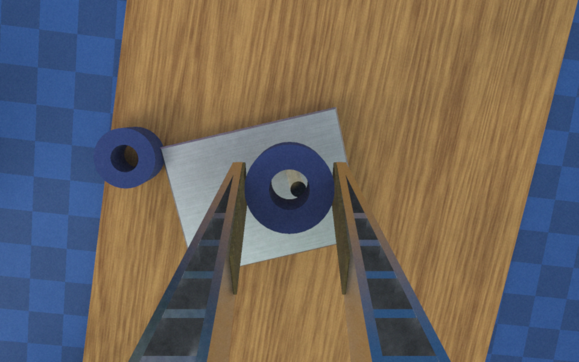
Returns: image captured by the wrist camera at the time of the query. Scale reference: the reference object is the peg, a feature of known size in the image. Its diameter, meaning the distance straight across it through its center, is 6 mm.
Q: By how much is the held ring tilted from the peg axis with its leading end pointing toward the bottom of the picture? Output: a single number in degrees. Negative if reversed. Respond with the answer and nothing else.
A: 1
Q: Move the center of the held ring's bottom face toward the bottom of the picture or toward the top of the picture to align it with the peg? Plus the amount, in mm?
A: Down, 3.9 mm
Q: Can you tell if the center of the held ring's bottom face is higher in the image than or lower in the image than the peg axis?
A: Higher
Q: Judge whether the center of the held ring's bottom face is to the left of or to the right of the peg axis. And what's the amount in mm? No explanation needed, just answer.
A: Left, 3.6 mm
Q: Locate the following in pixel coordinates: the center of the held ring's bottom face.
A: [289, 181]
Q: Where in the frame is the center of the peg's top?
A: [298, 189]
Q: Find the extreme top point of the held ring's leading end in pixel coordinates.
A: [289, 141]
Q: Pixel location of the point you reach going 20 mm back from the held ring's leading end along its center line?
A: [289, 189]
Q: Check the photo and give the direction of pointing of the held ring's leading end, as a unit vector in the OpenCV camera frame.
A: [0.00, -0.13, 0.99]
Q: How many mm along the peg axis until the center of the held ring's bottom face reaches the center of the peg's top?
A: Can't tell exactly from nearly end-on: probably 0 to 15 mm. A side view would help.
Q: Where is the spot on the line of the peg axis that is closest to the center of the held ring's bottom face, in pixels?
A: [299, 191]
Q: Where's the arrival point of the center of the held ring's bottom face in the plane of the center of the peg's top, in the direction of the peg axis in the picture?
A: [288, 179]
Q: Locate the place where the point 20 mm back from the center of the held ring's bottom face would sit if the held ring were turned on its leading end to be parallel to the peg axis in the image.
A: [291, 190]
